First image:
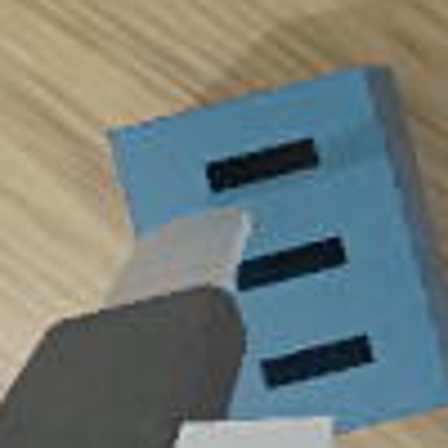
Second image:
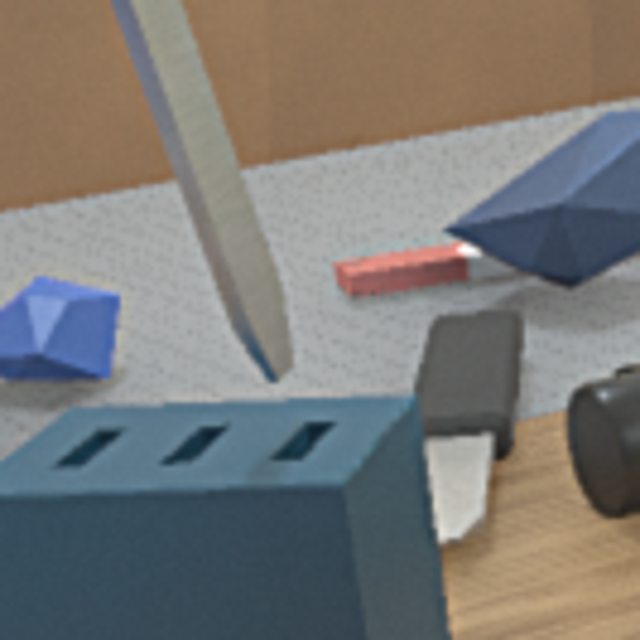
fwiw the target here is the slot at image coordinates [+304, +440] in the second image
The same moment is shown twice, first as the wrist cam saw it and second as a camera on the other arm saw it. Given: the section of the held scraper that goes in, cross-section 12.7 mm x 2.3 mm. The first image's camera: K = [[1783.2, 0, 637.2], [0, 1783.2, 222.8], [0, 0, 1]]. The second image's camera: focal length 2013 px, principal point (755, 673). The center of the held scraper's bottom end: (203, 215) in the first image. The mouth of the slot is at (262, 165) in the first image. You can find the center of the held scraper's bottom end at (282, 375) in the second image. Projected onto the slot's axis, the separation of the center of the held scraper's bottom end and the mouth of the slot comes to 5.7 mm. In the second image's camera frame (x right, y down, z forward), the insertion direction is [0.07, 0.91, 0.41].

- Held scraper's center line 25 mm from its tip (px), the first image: (178, 269)
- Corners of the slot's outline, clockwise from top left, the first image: (203, 164), (313, 135), (321, 165), (211, 194)
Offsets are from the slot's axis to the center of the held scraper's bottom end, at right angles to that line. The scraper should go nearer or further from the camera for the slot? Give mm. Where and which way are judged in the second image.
Nearer, 9 mm.
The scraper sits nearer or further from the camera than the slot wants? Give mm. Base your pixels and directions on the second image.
Further, 9 mm.
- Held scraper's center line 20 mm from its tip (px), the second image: (222, 210)
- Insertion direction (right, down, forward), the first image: [-0.05, -0.08, 1.00]
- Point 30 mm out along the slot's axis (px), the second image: (261, 178)
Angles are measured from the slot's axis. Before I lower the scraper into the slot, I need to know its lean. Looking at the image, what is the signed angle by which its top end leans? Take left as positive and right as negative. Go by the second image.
10°
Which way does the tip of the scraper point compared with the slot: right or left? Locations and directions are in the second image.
Right
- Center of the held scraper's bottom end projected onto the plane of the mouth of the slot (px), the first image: (212, 211)
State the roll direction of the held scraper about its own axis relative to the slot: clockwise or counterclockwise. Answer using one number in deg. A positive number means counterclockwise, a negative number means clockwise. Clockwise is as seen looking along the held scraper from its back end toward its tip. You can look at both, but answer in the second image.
-1
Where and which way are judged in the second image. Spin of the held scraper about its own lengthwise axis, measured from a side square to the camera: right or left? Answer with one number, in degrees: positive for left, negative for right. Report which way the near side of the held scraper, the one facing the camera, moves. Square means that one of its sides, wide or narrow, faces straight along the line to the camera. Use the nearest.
23
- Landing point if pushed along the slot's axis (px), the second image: (289, 421)
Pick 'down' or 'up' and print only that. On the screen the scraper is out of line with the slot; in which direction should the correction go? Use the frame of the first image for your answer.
up
